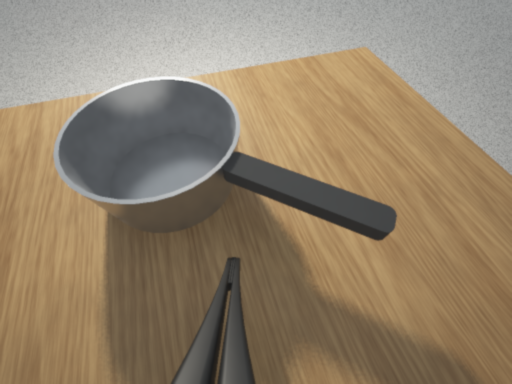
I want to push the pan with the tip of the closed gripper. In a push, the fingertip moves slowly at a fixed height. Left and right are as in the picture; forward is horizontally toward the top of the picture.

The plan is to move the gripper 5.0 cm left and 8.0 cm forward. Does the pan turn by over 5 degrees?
No

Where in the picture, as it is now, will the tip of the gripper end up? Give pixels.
(182, 172)

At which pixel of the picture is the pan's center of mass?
(172, 162)

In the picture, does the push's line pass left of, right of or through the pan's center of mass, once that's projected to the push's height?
Through it
